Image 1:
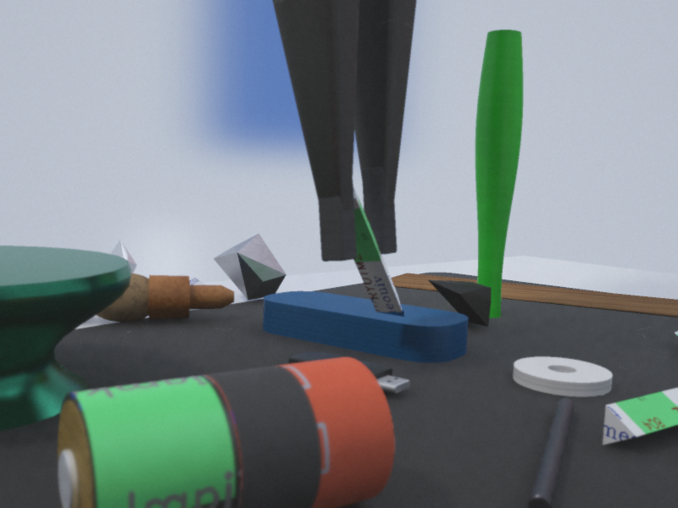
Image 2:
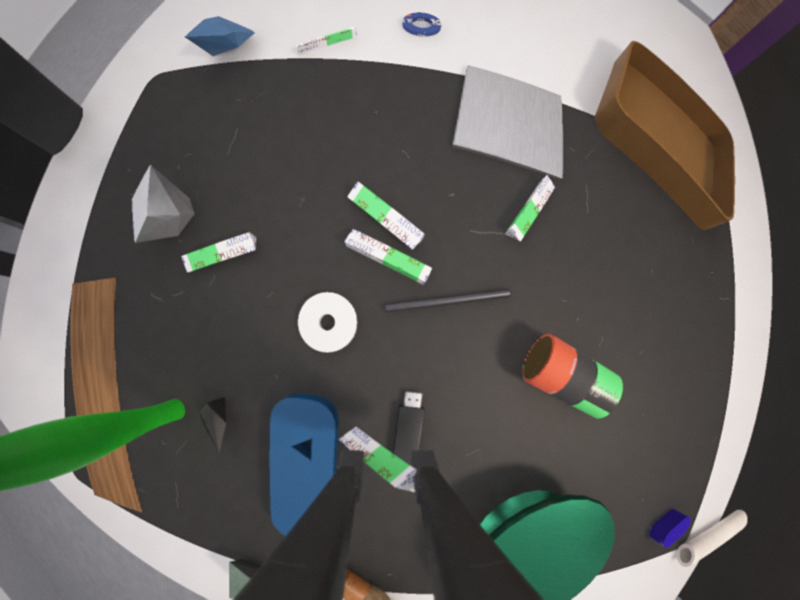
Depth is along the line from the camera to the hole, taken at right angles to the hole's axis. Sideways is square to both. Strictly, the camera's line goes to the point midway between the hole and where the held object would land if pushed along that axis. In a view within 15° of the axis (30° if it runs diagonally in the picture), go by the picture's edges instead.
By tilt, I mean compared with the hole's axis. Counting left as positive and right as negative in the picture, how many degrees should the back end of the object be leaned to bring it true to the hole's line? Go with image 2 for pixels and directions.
33°
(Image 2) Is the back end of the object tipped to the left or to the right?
right
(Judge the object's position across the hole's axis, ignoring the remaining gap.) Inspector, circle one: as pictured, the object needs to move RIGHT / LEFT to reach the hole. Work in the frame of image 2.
Left
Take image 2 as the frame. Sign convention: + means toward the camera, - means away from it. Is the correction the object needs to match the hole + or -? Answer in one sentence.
The correction is -.
